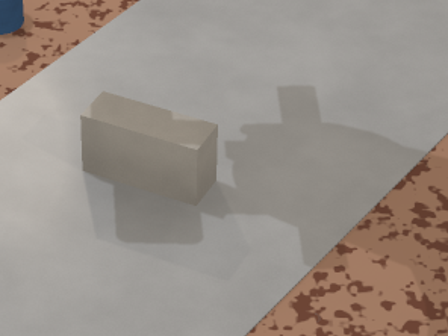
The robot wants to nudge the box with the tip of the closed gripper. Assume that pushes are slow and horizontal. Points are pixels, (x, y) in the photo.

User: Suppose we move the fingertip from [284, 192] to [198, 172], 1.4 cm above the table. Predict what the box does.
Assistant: It slides along with almost no turn.
